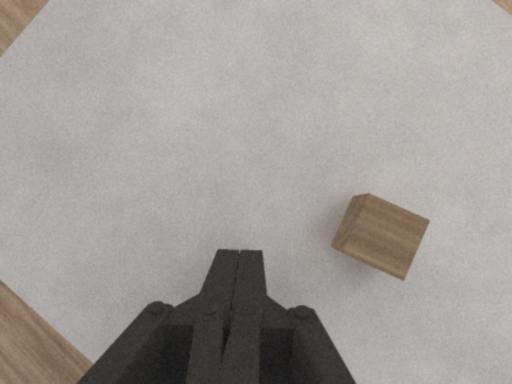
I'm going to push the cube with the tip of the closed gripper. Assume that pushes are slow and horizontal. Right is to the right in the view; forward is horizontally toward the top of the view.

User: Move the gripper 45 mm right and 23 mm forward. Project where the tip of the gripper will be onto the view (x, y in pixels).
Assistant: (356, 215)

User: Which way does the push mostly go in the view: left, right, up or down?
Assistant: right

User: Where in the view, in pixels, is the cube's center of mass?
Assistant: (375, 234)

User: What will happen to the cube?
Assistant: It slides, and turns clockwise by about 15° (seen from above).
